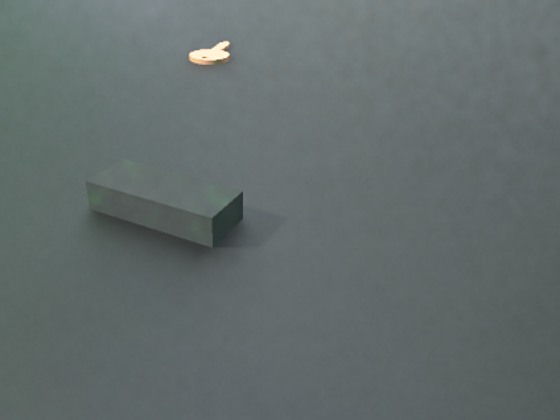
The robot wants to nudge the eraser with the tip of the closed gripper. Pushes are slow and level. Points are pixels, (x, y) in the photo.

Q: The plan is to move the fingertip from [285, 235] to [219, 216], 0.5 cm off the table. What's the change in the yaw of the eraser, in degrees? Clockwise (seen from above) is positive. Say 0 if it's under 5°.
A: 0
